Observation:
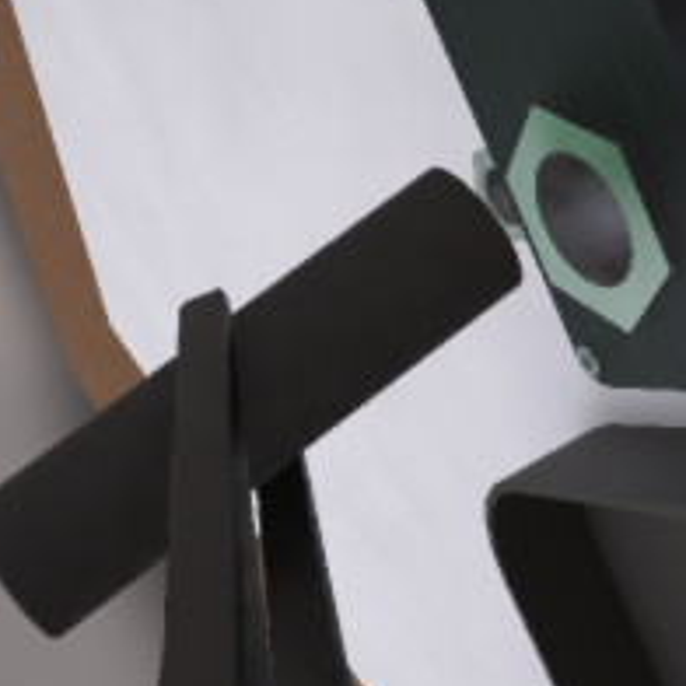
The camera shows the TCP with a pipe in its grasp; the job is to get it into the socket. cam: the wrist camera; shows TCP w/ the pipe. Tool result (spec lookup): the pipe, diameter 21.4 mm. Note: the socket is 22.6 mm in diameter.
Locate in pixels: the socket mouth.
[581, 220]

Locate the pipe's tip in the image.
[473, 228]

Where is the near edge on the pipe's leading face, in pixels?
[496, 216]

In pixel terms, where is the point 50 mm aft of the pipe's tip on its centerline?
[195, 436]

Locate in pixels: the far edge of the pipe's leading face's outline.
[452, 238]

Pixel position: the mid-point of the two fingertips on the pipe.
[239, 355]

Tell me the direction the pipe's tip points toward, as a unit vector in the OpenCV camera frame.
[0.79, -0.59, 0.16]

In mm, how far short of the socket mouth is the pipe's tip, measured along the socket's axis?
18.6 mm

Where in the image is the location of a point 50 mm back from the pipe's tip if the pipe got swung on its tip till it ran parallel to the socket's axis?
[166, 380]

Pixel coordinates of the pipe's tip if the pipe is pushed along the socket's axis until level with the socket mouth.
[575, 177]

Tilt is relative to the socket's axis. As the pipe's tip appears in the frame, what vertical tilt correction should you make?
Tip tilted down

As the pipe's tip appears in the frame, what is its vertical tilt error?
Tip tilted up

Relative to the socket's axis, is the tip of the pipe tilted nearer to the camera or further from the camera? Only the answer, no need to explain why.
nearer

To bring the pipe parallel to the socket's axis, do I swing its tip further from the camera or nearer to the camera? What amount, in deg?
further, 7°

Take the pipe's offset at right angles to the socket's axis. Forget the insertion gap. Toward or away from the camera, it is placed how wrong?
Too much toward the camera
